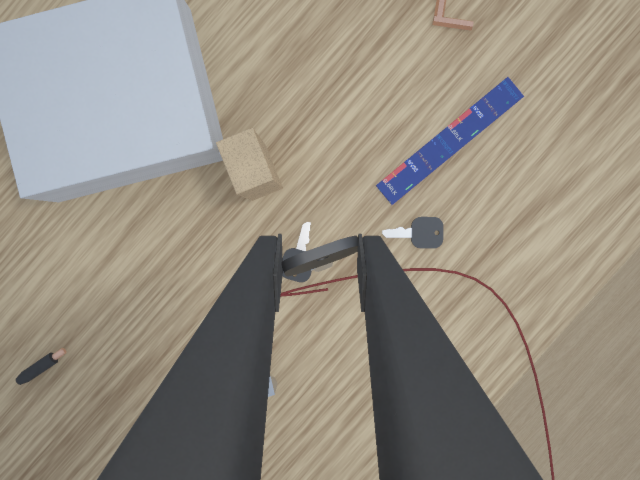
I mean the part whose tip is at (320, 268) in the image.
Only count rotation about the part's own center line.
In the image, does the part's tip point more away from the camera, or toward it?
Away

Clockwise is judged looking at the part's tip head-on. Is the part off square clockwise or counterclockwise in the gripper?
Clockwise

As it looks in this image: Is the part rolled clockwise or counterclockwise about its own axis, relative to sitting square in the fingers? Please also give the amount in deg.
Counterclockwise, 20°

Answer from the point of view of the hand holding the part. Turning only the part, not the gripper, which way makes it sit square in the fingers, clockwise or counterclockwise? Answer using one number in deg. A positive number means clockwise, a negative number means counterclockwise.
20
